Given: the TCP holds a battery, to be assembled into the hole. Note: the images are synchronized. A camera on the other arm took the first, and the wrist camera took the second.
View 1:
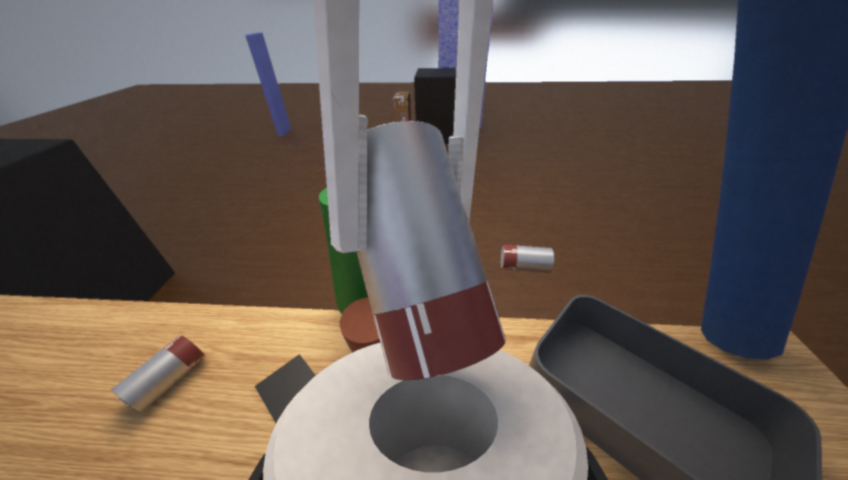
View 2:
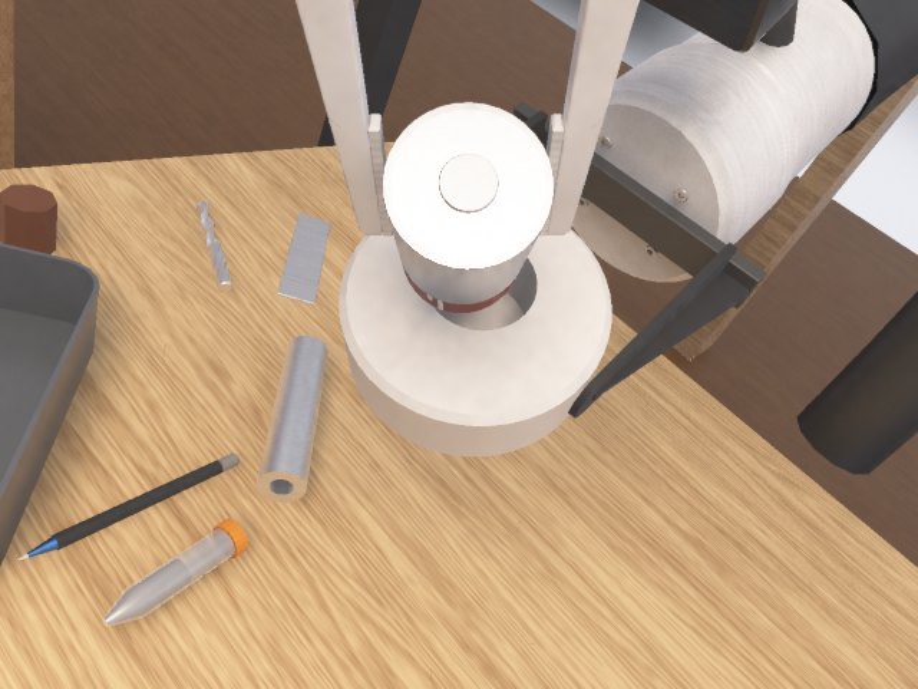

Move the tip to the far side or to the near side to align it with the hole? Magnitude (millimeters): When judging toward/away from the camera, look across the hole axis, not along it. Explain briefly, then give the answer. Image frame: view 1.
View 1: tip at (447, 355), hole at (433, 413)
View 2: tip at (461, 254), hole at (481, 280)
Let g be the gap along the axis, d the offset away from view 1's camera, and s the offset to the right in view 1
s ≈ 4.3 mm
In view 1 it looks 13.8 mm out along the axis: 0.77 g + 0.64 d - 0.02 s = 13.8
In view 2 it looks 6.4 mm out along the axis: 0.55 g - 0.66 d + 0.51 s = 6.4
Solving: g = 13.8 mm, d = 5.1 mm
Answer: 5.1 mm to the near side
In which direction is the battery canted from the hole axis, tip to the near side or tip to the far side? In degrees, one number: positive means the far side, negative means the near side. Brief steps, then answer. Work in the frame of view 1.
If it were straight, the battery would be seen about 59° from end-on
It's seen about 76° from end-on
Its back end leans 76 - 59 = 17° to the far side, so its tip points to the near side
Answer: -17
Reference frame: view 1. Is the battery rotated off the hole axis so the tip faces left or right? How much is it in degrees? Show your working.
Tip at (447, 355)
50 mm back along its center line: (398, 186)
If it were straight, that would be at (443, 168)
The difference has a component of 47.5 px left
At about 3.69 px/mm, that's 47.5 / 3.69 = 12.9 mm
Its back end leans asin(12.9 / 50) = 15° that way, so its tip points right
Answer: 15° right
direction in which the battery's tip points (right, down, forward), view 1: [0.28, 0.95, -0.13]
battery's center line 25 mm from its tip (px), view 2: (463, 232)
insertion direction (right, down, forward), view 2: [-0.05, 0.47, 0.88]
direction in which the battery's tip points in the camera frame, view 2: [-0.02, 0.09, 1.00]
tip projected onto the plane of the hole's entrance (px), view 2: (458, 281)
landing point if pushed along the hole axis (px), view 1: (448, 400)
